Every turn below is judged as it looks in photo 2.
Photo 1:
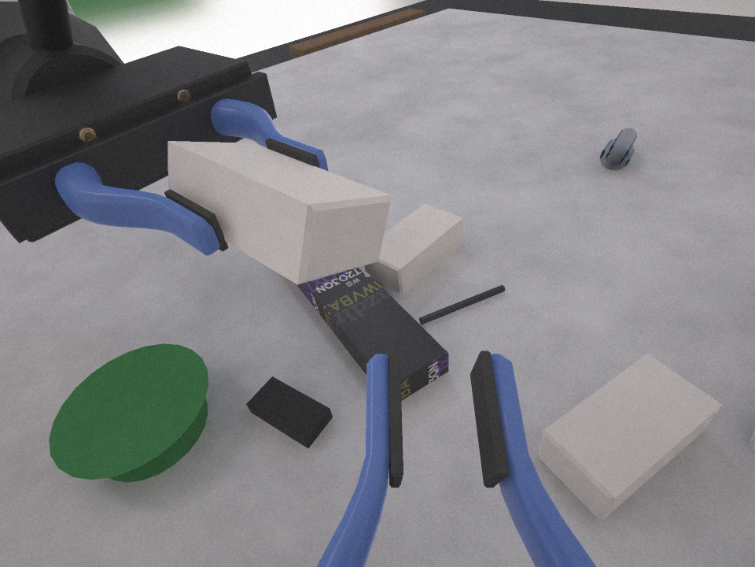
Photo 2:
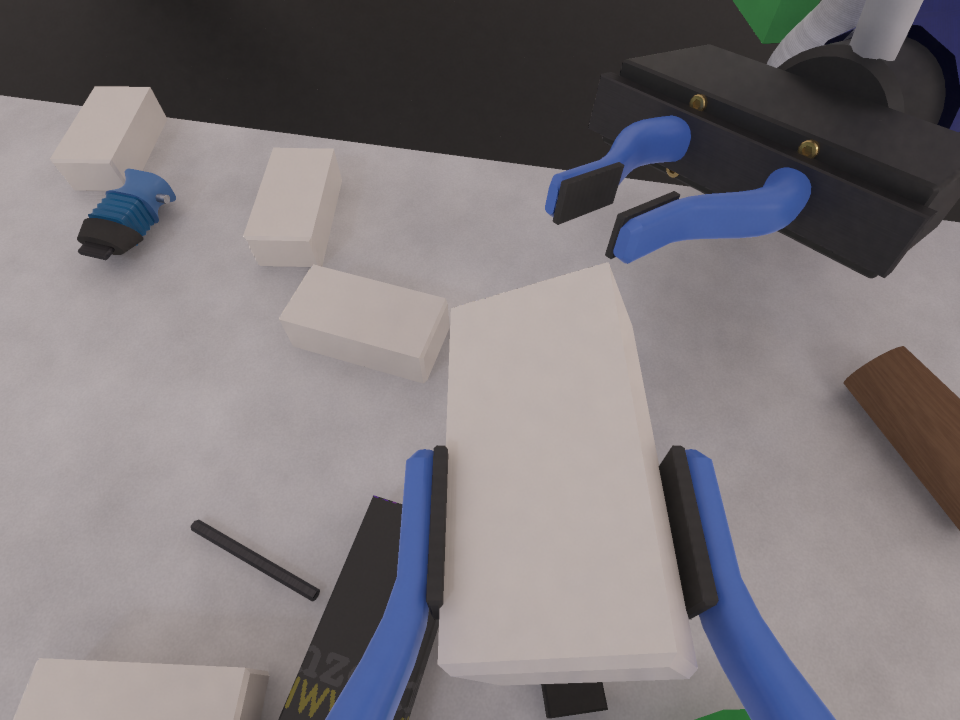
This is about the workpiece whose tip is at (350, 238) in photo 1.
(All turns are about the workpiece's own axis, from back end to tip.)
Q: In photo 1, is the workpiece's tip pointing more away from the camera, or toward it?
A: Toward
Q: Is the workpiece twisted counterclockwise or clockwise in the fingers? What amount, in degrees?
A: Counterclockwise, 24°
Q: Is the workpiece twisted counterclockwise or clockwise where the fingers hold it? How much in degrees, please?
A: Counterclockwise, 24°
